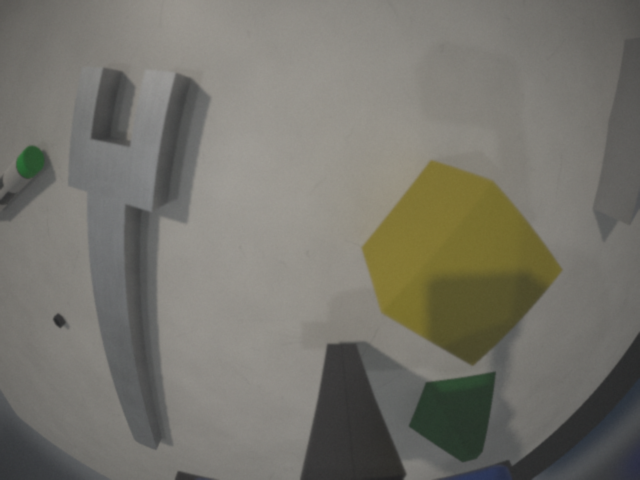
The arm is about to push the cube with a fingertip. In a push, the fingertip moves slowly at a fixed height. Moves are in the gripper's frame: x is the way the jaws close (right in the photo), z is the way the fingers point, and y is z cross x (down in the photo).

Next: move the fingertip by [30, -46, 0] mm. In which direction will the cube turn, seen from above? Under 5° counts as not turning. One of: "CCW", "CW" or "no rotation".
no rotation

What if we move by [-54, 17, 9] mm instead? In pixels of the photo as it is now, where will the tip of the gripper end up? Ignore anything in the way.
[243, 361]
